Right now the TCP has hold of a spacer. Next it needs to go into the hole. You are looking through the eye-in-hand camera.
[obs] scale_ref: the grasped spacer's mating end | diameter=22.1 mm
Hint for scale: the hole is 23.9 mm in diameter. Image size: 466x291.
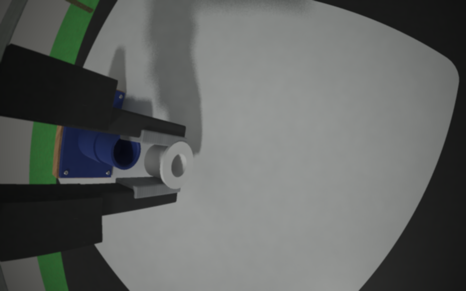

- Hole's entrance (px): [126, 151]
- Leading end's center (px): [156, 160]
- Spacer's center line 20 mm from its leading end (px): [178, 165]
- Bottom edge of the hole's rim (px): [122, 165]
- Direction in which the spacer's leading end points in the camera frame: [-0.90, -0.12, 0.41]
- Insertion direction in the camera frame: [-0.90, -0.16, 0.41]
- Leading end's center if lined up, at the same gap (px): [155, 160]
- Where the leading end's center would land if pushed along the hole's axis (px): [126, 151]
